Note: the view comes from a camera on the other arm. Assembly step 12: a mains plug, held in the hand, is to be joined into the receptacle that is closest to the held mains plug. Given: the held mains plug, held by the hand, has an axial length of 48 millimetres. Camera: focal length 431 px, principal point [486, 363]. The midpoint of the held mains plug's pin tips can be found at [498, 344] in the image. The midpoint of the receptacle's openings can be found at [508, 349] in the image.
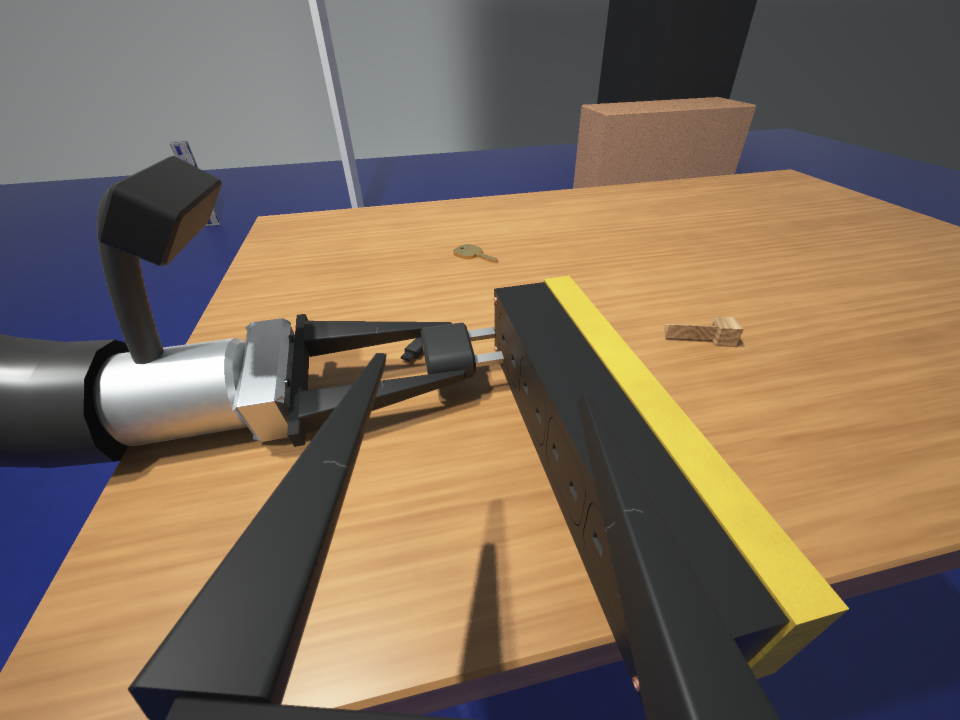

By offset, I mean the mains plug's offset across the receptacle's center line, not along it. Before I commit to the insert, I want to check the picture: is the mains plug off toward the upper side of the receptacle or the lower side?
It's off toward the upper side in the picture.
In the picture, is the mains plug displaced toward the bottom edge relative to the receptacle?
No
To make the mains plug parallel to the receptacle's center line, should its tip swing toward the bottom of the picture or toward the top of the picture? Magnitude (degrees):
0 deg
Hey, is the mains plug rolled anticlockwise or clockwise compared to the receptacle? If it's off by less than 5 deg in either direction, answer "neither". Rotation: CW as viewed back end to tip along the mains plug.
Clockwise
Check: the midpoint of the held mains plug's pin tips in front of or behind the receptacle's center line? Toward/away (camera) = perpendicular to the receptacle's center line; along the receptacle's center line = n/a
Behind
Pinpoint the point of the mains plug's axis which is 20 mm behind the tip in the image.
[468, 348]
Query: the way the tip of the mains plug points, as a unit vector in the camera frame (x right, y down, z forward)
[0.97, -0.16, 0.17]
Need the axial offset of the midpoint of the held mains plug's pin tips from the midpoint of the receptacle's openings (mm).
3
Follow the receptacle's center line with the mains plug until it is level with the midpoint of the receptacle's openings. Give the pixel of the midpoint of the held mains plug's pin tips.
[503, 343]
